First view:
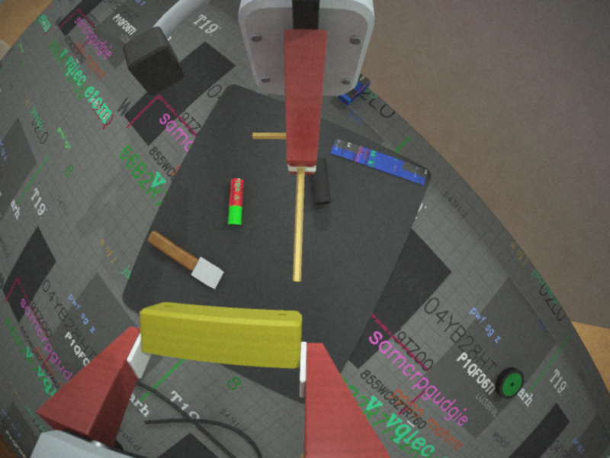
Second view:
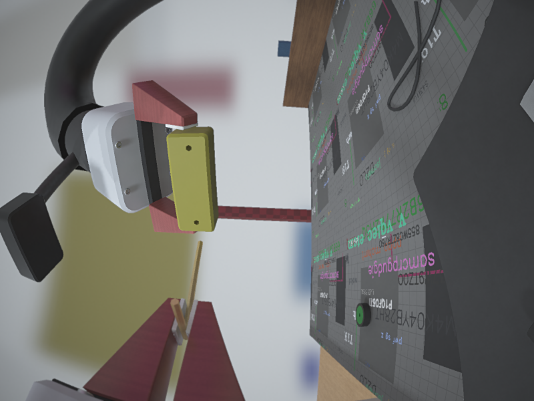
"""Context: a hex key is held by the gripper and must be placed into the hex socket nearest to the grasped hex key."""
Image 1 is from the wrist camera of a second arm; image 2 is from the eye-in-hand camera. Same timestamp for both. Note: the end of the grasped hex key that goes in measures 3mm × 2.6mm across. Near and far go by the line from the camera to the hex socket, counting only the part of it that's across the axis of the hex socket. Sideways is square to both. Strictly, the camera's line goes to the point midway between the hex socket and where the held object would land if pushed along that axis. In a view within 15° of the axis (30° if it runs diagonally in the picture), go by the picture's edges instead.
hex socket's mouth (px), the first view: (281, 314)
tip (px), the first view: (296, 281)
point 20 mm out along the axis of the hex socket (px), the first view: (283, 259)
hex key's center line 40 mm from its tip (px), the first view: (300, 178)
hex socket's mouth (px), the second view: (196, 222)
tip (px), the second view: (200, 242)
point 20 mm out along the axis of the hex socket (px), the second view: (187, 243)
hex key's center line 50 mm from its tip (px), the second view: (188, 317)
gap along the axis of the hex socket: 11.8 mm
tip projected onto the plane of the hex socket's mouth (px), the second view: (204, 230)
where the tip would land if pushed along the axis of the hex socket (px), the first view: (296, 312)
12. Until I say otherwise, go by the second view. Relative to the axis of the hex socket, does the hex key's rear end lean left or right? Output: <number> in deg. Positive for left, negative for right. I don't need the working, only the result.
-5.3
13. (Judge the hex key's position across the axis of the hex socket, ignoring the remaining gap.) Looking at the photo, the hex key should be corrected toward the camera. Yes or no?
Yes
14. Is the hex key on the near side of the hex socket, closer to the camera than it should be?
No
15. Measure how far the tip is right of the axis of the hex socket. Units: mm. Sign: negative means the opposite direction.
+6.1
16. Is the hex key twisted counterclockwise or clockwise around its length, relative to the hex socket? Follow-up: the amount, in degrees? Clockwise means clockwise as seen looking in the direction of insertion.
Hard to tell from this view: probably between 7.0° clockwise and 38.0° counterclockwise. I'd look again from closer, or from another side.
